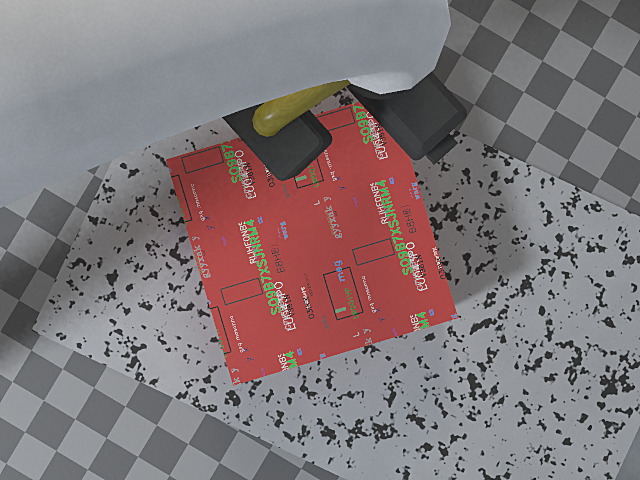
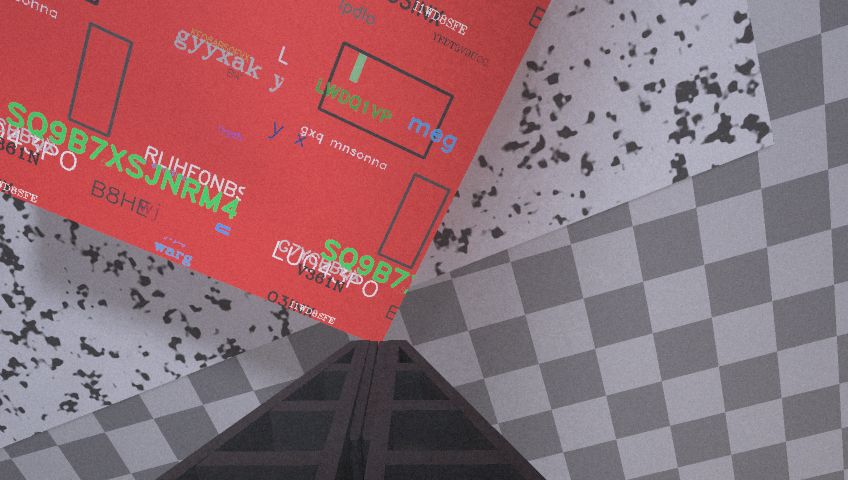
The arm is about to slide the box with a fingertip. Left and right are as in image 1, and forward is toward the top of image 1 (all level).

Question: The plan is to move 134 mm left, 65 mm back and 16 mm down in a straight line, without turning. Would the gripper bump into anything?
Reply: No.
